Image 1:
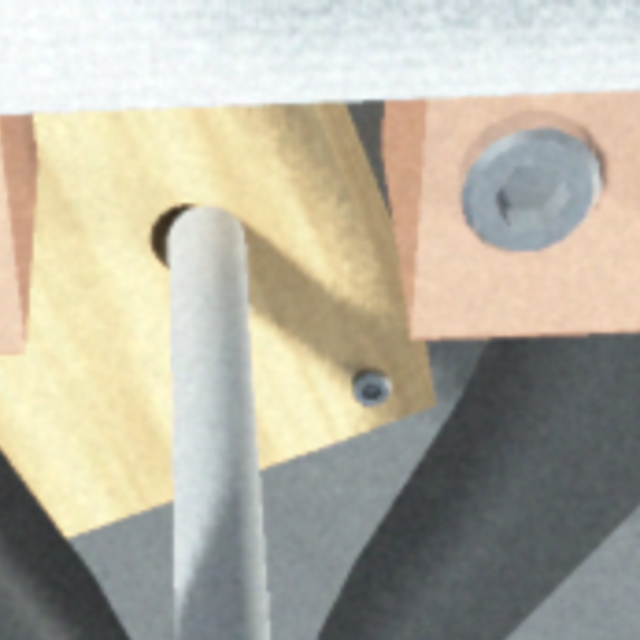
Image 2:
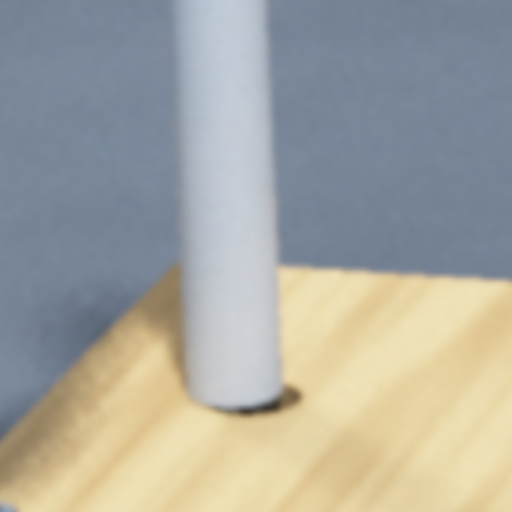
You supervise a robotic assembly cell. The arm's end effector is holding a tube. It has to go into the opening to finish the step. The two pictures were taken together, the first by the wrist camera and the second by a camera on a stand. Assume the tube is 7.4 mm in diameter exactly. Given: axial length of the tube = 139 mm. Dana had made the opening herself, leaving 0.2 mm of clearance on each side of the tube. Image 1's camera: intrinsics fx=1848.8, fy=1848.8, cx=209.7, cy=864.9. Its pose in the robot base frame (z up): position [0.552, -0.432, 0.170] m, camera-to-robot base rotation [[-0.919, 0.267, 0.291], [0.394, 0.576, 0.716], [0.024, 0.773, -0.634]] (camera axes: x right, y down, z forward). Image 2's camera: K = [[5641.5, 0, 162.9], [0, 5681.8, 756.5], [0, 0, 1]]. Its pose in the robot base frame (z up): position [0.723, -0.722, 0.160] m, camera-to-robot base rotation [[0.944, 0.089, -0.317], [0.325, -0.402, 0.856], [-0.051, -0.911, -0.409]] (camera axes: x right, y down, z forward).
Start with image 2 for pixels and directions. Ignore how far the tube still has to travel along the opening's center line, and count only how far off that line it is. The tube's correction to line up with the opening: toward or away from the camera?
Toward
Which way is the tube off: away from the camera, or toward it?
away
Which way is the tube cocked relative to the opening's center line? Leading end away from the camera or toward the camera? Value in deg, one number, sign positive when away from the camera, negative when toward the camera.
0.0
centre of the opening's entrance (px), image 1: [189, 239]
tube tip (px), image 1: [206, 240]
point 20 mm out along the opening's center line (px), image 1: [192, 362]
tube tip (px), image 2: [235, 389]
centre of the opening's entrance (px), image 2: [252, 398]
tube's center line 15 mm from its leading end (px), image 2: [226, 202]
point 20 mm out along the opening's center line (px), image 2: [240, 146]
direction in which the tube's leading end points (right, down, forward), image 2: [0.05, 0.91, 0.41]
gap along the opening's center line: 0.3 mm
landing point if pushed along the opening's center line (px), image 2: [235, 393]
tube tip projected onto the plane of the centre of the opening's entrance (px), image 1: [206, 238]
